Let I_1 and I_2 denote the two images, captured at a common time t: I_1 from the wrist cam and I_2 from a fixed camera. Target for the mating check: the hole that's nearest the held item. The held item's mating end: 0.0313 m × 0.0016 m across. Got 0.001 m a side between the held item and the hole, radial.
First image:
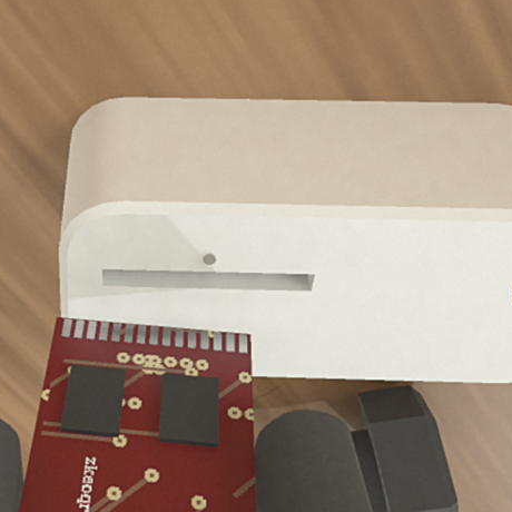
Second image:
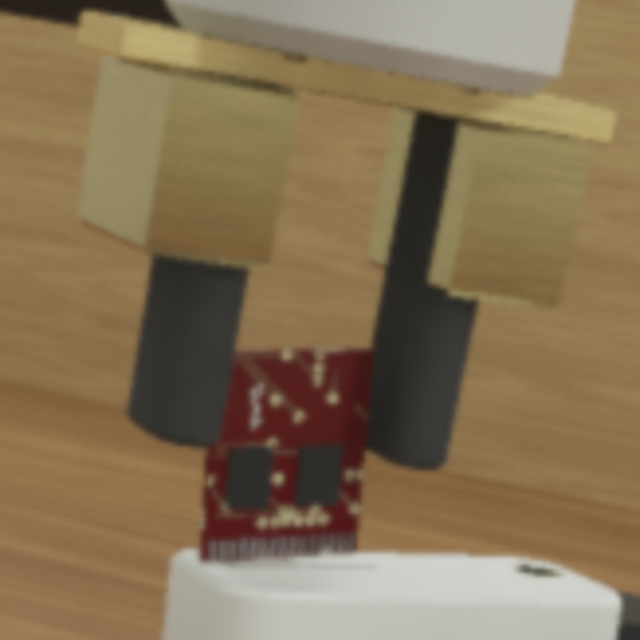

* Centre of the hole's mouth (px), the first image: (207, 280)
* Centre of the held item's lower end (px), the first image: (152, 327)
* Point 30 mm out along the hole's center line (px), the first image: (223, 438)
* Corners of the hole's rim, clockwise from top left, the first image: (102, 269), (315, 274), (311, 291), (102, 286)
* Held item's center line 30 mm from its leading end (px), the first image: (138, 500)
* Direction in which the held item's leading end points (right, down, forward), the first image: [0.12, -0.64, 0.76]
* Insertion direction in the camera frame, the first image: [0.04, -0.59, 0.81]
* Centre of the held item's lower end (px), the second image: (278, 557)
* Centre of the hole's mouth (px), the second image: (299, 565)
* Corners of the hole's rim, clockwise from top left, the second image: (215, 561), (372, 565), (381, 569), (222, 565)
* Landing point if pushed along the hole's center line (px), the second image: (276, 573)
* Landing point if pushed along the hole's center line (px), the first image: (152, 314)
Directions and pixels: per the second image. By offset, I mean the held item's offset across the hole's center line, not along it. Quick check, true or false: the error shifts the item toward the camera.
True
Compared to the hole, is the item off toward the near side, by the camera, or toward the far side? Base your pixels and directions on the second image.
Toward the near side, 10.7 mm.
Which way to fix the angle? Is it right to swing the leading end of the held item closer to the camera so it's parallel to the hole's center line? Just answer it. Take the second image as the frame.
Yes
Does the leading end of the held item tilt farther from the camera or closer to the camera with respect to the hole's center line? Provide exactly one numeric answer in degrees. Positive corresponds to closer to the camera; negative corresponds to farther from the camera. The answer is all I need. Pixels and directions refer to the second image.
-6
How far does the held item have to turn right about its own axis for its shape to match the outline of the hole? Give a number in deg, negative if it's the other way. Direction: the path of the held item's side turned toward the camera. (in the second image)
0
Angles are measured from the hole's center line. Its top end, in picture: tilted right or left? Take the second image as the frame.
left
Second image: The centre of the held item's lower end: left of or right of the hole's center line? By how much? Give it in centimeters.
Left, 0.41 cm
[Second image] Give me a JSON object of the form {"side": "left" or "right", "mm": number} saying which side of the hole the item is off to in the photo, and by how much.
{"side": "left", "mm": 4.1}
